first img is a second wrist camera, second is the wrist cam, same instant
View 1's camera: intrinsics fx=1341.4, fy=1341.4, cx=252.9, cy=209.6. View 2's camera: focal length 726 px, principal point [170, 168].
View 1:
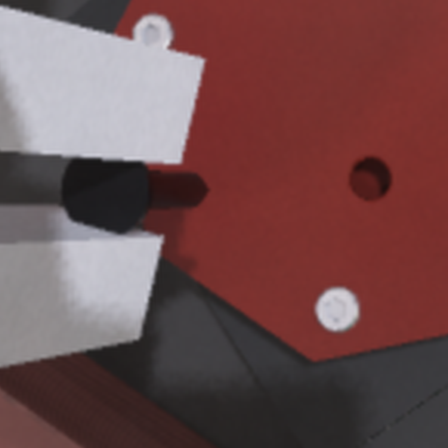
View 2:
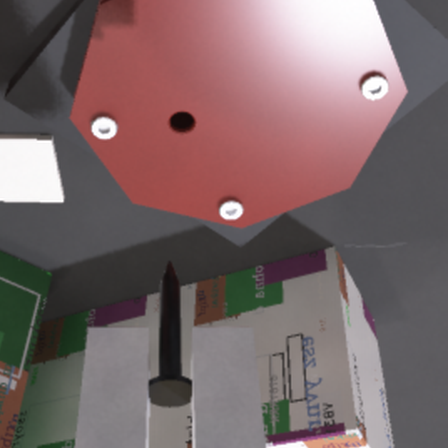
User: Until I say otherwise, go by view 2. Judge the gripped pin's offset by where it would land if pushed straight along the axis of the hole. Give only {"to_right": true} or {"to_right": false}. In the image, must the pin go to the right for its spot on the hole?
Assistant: {"to_right": true}
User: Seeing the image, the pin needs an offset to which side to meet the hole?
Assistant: The right
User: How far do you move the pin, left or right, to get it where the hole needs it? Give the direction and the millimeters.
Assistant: 3 mm right
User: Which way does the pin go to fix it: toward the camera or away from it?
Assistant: Away from the camera, 2 mm.
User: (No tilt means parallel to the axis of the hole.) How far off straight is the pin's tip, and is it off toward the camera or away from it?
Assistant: 4.6°, toward the camera
